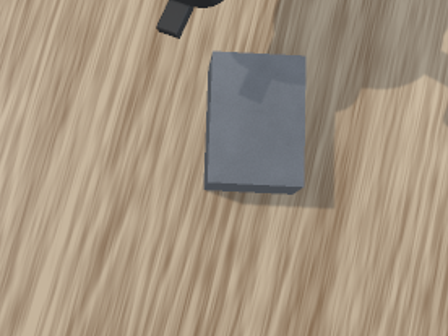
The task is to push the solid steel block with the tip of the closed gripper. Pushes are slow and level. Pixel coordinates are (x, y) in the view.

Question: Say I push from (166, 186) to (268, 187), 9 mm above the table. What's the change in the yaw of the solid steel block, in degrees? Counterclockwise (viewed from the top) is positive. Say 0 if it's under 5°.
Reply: 46
